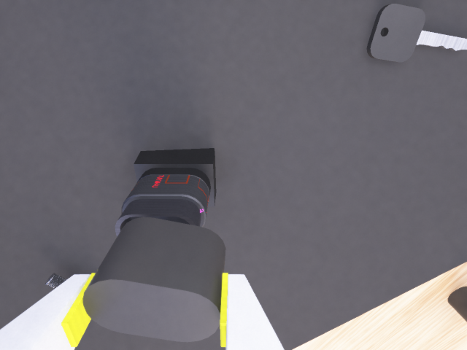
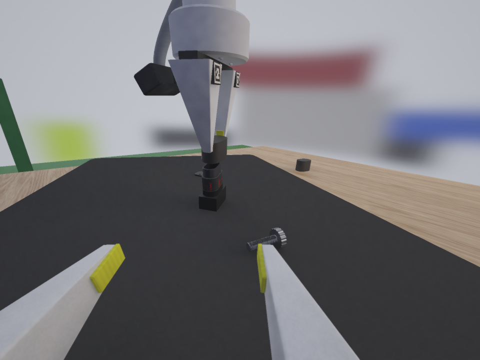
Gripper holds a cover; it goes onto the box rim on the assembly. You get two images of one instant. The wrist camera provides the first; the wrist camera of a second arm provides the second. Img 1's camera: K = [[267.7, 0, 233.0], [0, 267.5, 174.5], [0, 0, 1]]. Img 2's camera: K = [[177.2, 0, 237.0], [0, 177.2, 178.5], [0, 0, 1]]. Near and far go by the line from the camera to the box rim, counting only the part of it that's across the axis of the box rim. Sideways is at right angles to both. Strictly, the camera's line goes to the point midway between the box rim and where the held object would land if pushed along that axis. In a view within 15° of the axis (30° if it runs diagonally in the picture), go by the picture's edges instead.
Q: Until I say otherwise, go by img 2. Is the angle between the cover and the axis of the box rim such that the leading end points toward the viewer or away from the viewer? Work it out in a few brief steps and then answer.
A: If it were straight, the cover would be seen about 71° from end-on
It's seen about 68° from end-on
Its back end leans 71 - 68 = 3° toward the viewer, so its leading end points away from the viewer
Answer: away
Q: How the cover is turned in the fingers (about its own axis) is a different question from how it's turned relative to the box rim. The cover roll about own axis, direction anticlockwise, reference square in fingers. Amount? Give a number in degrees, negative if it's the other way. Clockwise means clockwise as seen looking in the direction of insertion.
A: -12
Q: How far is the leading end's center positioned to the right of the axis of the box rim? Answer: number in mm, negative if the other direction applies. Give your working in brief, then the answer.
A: Leading end at (214,158), box rim at (211,165)
Gap along the axis ≈ 6.4 mm
Pushed straight on, it lands at (214,163)
Its miss has a component of 3.0 px to the right
Scale that way ≈ 0.77 px/mm
Offset = 3.0 / 0.77 = 3.9 mm
Answer: 3.9
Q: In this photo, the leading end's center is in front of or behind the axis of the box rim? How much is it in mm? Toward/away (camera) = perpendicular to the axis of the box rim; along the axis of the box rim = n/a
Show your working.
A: Img 2: leading end at (214,158), box rim at (211,165)
Img 1: leading end at (173,246), box rim at (156,233)
Let g be the gap along the axis, d the offset away from img 2's camera, and s the offset to the right in img 2
s ≈ 3.9 mm
In img 2 it looks 8.4 mm out along the axis: 0.93 g + 0.36 d = 8.4
In img 1 it looks 2.7 mm out along the axis: 0.66 g - 0.54 d + 0.52 s = 2.7
Solving: g = 6.5 mm, d = 6.6 mm
Answer: 6.6 mm behind
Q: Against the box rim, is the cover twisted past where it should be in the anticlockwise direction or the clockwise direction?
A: clockwise
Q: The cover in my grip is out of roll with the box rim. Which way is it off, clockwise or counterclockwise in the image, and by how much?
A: Clockwise, by 12°.
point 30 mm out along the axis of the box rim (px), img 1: (129,300)
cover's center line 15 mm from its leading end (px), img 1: (162,280)
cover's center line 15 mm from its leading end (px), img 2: (214,147)
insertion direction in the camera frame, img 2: [-0.02, 0.90, 0.43]
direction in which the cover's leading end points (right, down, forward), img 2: [-0.06, 0.88, 0.47]
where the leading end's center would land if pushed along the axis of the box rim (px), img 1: (176,235)
